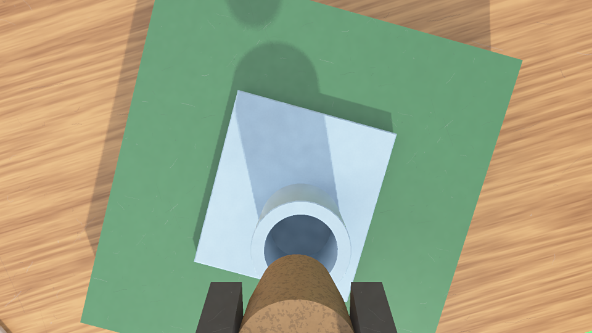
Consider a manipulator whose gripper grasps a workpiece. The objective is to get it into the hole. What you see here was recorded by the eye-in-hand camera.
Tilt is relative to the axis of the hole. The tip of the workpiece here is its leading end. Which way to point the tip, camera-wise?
Away from the camera.

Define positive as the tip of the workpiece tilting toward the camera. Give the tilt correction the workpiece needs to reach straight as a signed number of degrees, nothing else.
-3

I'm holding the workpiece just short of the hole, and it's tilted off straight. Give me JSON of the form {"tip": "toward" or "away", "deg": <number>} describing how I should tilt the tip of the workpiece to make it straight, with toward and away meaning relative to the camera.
{"tip": "away", "deg": 3}

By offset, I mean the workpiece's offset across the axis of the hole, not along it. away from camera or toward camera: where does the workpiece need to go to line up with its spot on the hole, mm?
toward camera, 2.9 mm

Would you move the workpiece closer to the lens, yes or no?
Yes

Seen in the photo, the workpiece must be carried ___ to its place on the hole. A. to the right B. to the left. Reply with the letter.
A

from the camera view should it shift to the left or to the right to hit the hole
to the right

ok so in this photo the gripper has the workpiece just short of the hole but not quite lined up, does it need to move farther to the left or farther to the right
farther to the right
